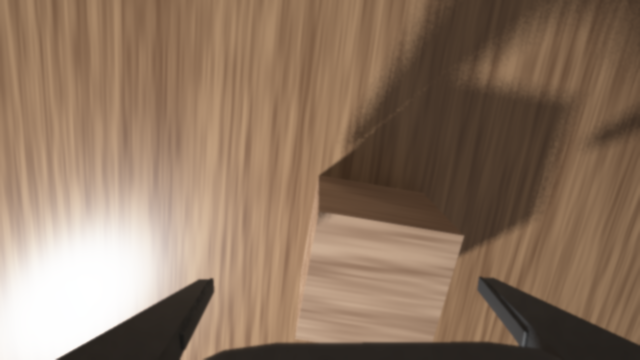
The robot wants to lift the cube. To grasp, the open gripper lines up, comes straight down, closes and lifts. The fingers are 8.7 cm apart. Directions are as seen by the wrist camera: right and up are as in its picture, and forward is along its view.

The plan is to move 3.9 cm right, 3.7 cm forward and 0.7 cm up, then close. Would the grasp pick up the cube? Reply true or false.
false

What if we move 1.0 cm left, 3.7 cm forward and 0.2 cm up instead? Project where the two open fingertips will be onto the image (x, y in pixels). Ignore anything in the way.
(215, 255) and (416, 254)

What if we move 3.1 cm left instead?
(120, 285) and (384, 284)

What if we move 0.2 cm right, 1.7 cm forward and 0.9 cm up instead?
(231, 247) and (463, 246)

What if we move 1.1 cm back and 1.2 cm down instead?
(203, 336) and (493, 334)

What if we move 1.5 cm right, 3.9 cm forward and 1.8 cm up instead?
(273, 217) and (472, 216)
